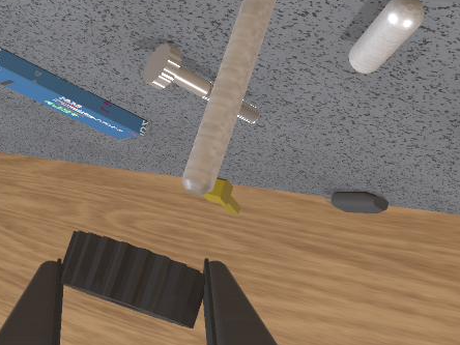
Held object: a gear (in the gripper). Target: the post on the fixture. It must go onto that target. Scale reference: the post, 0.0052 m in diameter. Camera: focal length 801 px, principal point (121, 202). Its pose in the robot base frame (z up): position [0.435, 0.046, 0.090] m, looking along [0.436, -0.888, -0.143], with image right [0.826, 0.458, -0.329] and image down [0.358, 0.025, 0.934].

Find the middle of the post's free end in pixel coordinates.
(194, 192)

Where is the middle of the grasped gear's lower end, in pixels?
(141, 255)

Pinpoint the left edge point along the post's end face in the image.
(186, 189)

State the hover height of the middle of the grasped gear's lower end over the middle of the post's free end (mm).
12.3

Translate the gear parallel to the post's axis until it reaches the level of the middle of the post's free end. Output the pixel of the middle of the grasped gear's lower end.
(167, 180)

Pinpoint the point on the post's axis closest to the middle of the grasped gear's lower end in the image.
(169, 266)

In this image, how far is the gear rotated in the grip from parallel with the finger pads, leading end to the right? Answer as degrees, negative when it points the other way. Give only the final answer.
19

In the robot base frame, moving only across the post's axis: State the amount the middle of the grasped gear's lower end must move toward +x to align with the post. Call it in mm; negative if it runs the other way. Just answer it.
5.1

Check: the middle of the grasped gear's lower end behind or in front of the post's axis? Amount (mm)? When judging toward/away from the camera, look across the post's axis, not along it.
2.1 mm in front

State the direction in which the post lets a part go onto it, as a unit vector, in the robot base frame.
[0.00, 0.00, -1.00]
